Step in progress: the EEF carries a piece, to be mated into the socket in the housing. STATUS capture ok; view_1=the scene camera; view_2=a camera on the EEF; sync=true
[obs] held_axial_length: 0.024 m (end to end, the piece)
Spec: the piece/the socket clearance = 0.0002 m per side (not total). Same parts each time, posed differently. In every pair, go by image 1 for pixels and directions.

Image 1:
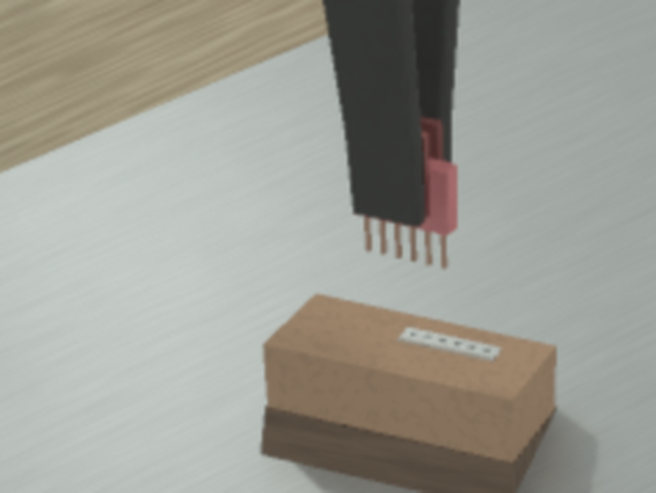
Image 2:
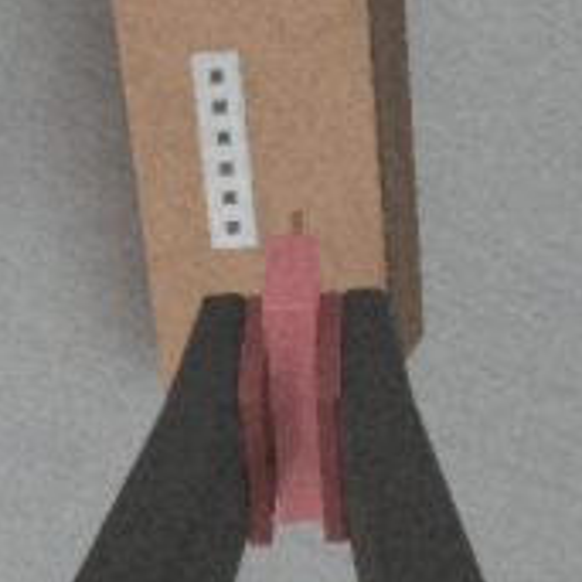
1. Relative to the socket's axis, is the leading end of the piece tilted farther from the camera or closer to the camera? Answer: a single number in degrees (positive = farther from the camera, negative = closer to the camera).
0

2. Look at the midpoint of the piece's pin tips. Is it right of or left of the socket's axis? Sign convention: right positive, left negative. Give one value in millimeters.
-8.9

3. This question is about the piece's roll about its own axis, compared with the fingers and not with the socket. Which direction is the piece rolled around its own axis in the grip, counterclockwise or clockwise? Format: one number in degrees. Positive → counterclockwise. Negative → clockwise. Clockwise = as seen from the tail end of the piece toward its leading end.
0

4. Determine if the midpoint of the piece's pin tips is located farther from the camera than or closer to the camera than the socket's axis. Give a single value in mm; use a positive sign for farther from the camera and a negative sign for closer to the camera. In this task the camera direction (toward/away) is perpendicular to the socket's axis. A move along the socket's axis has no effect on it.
-5.3
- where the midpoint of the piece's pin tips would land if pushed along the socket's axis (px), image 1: (409, 353)
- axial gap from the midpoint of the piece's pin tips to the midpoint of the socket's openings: 23.2 mm

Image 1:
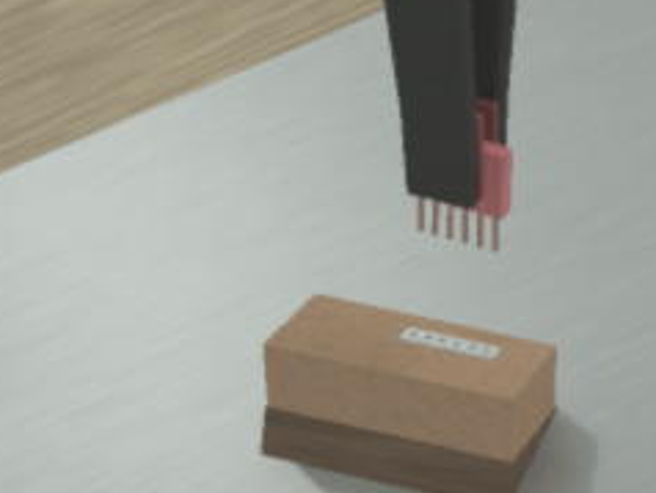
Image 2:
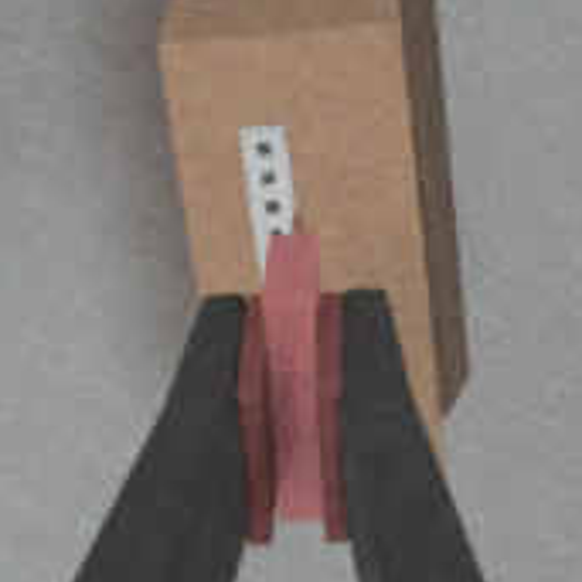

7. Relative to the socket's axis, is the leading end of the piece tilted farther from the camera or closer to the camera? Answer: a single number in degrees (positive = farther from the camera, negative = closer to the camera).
+1

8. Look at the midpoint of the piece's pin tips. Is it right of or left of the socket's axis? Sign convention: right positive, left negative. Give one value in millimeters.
+2.1

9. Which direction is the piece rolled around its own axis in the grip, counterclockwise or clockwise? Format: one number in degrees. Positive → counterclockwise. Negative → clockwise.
0

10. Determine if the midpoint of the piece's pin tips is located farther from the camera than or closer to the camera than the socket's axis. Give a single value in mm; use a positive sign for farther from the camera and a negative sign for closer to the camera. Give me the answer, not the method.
-5.9
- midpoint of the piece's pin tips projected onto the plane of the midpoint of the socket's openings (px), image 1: (459, 354)
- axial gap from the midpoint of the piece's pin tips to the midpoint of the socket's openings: 28.0 mm

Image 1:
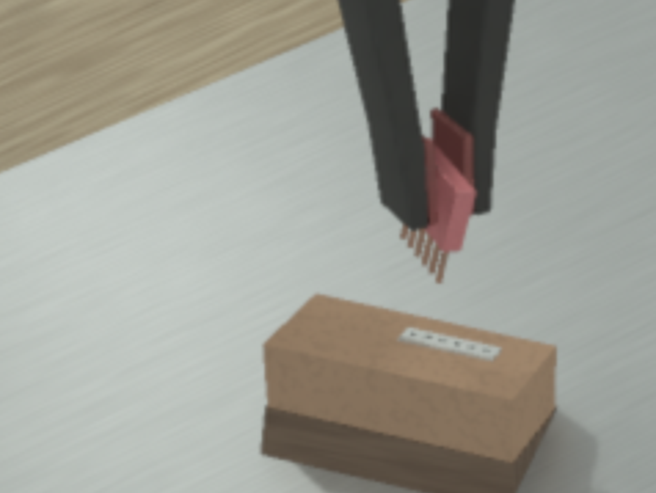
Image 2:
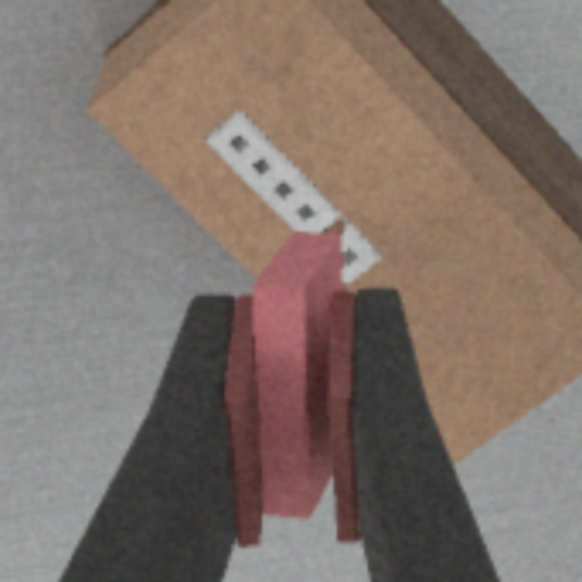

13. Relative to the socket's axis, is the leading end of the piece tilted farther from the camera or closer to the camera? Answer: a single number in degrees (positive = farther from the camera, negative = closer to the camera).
+2

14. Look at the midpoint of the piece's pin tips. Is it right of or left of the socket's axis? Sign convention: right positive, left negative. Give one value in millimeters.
-5.9

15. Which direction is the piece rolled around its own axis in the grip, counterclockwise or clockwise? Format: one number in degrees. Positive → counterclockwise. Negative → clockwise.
-2

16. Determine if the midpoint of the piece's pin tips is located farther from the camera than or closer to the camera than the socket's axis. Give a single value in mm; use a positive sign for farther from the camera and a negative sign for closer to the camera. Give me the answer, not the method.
-0.9
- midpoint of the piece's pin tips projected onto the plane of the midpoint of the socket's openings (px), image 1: (422, 343)
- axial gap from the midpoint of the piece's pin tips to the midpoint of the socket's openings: 20.8 mm
